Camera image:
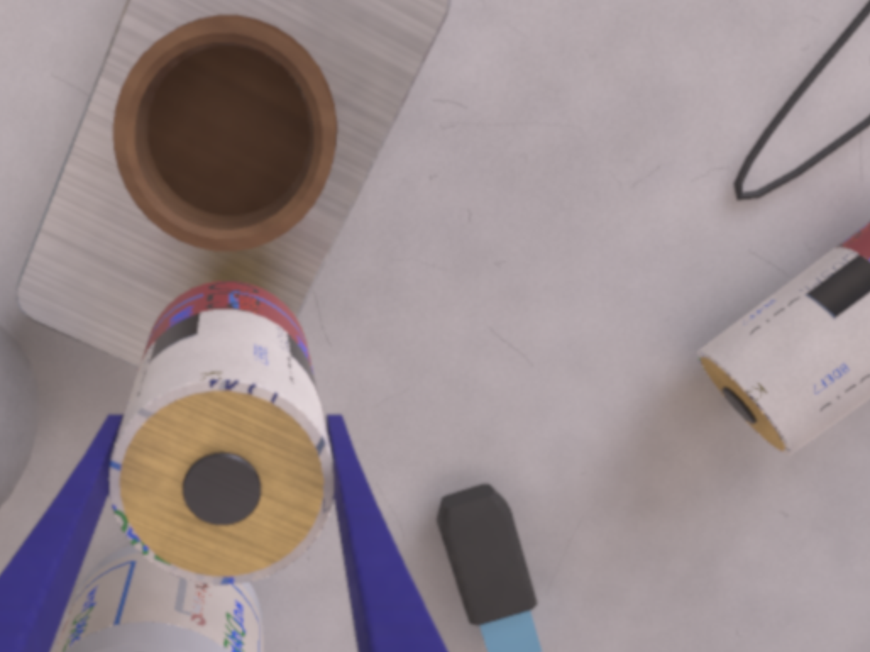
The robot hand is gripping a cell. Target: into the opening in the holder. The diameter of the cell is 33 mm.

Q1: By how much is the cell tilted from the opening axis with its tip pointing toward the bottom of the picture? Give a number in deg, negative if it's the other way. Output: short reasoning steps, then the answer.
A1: Tip at [227, 360]
50 mm back along its center line: [223, 457]
If it were straight, that would be at [215, 446]
The difference has a component of 11.0 px toward the bottom of the picture
At about 6.03 px/mm, that's 11.0 / 6.03 = 1.8 mm
Its back end leans asin(1.8 / 50) = 2° that way, so its tip points toward the top of the picture
Final answer: -2
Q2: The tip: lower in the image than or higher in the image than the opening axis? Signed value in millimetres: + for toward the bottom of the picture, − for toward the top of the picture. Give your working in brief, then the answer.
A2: Tip at [227, 360], opening at [224, 139]
Gap along the axis ≈ 0.8 mm
Pushed straight in, it lands at [227, 359]
Its miss has a component of 220.2 px toward the bottom of the picture
Scale that way ≈ 5.15 px/mm
Offset = 220.2 / 5.15 = 42.8 mm
Final answer: +42.8
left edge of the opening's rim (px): [133, 139]
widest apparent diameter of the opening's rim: 190 px
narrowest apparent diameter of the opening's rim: 180 px
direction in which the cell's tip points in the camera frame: [-0.02, -0.38, 0.92]
